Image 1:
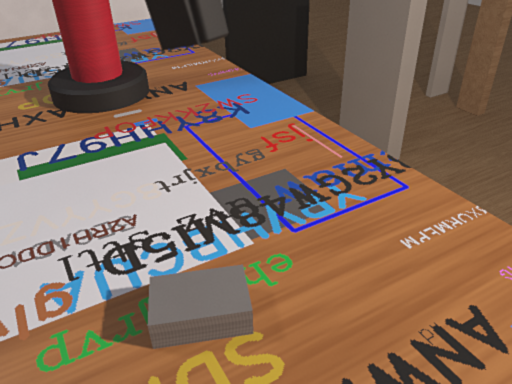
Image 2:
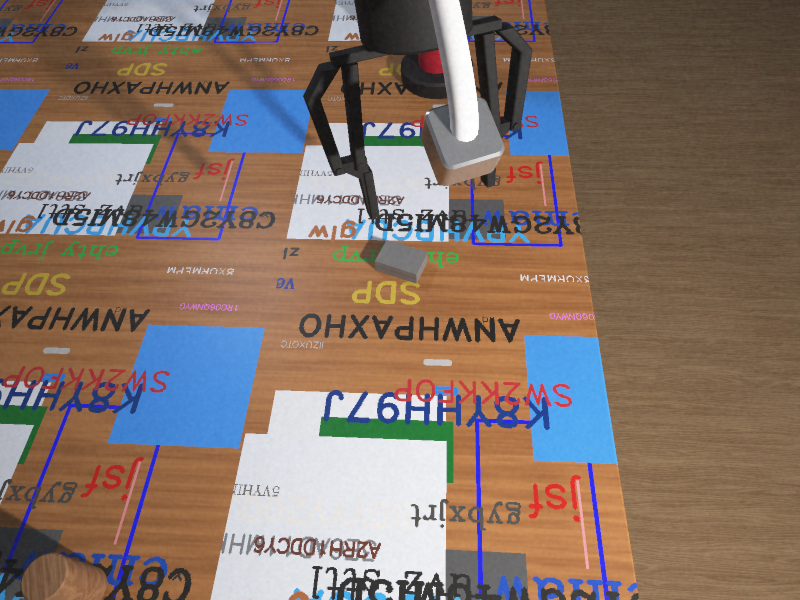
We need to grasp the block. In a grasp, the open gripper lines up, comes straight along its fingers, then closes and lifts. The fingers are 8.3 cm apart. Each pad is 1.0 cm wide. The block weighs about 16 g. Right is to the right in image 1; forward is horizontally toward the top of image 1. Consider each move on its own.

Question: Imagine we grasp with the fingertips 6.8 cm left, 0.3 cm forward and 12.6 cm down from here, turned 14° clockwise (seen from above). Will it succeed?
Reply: No

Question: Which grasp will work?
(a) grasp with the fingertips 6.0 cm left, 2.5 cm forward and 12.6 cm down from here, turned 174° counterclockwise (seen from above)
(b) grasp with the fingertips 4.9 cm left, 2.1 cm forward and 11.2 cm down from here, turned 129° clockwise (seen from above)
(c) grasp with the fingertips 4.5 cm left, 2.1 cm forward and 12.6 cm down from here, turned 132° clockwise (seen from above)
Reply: (c)

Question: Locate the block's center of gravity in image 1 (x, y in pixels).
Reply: (200, 304)

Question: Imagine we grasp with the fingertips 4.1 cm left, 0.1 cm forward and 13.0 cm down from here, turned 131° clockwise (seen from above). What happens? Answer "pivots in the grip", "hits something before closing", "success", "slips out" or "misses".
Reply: success

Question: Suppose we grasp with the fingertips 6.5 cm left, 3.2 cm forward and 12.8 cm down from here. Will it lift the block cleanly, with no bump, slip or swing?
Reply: No.

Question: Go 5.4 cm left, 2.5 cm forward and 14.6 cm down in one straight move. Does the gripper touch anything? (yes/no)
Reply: yes

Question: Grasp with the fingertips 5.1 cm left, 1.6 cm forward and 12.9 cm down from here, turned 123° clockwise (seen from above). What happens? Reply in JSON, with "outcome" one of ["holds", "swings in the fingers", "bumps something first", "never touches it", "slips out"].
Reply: {"outcome": "holds"}

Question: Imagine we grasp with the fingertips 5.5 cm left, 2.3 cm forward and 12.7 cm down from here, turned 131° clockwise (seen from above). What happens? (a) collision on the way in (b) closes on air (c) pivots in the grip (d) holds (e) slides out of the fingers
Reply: d

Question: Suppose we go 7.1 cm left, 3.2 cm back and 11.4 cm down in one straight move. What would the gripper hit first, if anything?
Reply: Nothing

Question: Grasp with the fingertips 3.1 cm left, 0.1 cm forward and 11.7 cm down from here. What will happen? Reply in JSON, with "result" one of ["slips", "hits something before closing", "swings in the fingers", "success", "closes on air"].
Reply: {"result": "closes on air"}
